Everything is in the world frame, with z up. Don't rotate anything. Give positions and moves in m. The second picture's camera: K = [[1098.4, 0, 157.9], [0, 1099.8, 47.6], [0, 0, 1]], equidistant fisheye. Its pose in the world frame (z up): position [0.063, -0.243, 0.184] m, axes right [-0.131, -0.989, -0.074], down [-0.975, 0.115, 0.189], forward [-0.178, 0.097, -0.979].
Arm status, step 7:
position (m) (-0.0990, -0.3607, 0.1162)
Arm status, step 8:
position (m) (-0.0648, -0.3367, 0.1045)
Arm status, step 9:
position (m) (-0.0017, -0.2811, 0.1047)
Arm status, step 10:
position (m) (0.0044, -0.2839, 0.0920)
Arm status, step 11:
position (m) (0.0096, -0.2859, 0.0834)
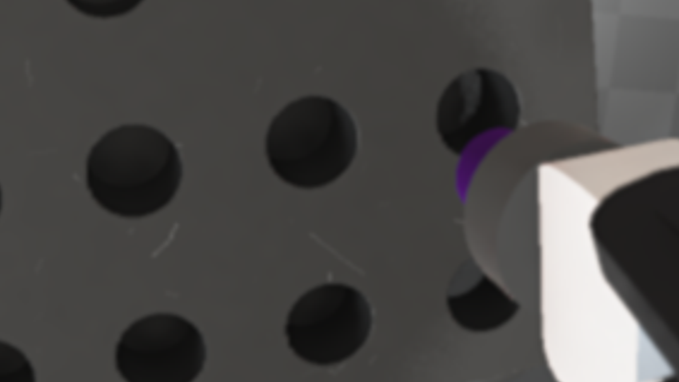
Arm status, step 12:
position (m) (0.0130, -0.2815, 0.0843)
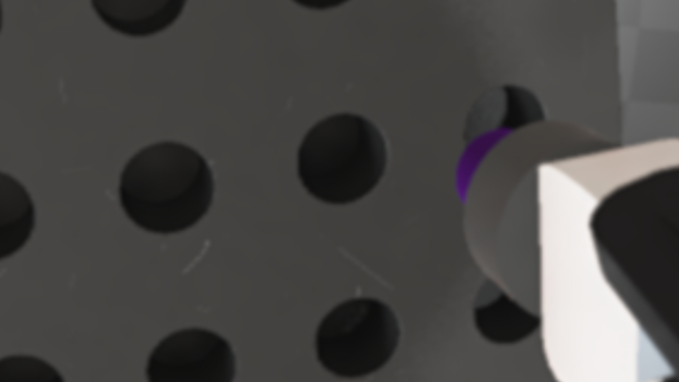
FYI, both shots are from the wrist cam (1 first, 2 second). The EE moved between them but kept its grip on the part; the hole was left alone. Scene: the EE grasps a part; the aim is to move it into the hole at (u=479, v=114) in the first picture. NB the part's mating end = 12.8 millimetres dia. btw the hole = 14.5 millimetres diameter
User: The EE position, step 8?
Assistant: (-0.0648, -0.3367, 0.1045)
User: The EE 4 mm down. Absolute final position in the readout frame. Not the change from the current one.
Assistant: (0.0130, -0.2815, 0.0803)
